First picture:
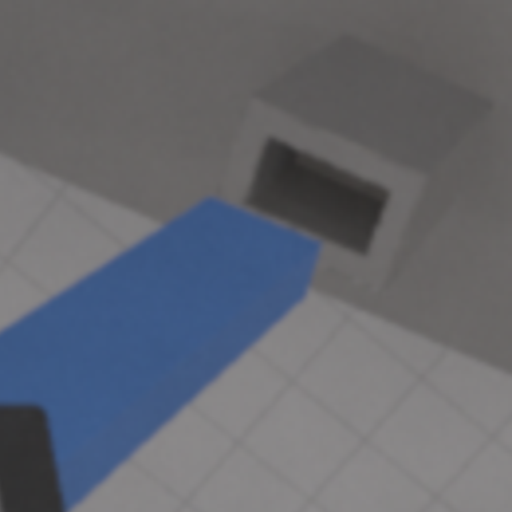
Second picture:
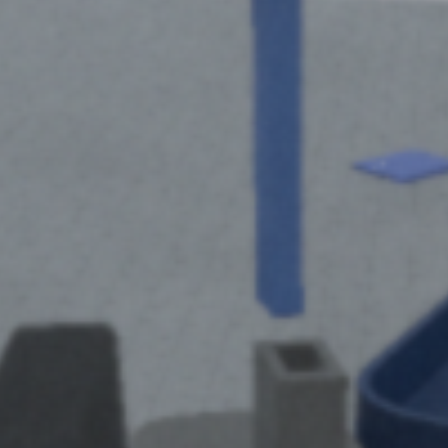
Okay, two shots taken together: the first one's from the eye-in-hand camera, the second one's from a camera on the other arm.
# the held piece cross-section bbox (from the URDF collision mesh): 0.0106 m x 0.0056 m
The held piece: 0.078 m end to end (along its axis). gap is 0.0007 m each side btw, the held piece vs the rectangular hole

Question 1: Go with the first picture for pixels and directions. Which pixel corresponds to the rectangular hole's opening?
(316, 198)
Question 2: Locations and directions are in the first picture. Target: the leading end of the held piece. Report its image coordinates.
(260, 245)
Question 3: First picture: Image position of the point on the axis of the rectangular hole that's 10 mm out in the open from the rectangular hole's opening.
(287, 226)
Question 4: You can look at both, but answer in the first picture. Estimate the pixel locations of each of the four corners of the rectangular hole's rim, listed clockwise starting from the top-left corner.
(267, 136), (390, 191), (365, 257), (244, 204)
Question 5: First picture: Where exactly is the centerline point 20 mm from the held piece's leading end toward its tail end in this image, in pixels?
(172, 313)
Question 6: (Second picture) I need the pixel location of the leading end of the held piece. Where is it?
(279, 309)
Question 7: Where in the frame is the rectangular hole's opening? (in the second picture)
(300, 357)
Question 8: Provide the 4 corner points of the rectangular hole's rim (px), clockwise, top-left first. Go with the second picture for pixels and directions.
(272, 345), (311, 343), (328, 369), (288, 372)
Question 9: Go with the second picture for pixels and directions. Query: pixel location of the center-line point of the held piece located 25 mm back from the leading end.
(277, 167)
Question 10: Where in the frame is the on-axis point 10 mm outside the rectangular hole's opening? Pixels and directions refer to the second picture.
(301, 303)
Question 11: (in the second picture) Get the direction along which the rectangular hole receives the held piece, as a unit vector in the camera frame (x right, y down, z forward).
[-0.03, 0.94, 0.34]
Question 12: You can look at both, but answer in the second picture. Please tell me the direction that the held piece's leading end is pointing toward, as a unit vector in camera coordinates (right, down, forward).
[0.00, 0.96, 0.29]
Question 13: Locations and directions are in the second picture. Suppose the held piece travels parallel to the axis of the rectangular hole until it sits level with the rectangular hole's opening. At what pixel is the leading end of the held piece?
(278, 354)
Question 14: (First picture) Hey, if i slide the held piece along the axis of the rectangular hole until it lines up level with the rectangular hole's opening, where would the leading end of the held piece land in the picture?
(286, 221)
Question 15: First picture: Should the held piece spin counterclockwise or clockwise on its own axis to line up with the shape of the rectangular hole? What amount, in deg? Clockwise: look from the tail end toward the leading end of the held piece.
2° clockwise
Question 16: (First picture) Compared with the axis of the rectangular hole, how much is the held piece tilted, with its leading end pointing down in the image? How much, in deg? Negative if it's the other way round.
0
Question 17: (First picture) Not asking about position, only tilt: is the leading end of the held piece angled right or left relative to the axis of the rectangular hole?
right
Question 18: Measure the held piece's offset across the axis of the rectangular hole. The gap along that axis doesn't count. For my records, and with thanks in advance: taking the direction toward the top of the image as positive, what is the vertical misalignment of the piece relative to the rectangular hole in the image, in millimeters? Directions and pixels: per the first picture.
-2 mm
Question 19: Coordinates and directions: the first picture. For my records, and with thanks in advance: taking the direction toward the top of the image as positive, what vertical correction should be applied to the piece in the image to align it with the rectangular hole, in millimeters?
+2 mm
